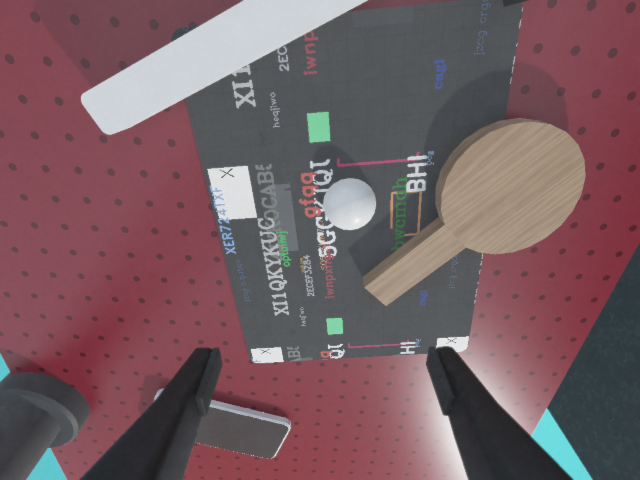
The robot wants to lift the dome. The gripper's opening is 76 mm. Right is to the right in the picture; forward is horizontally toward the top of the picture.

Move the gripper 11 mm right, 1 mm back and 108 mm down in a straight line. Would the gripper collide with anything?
No
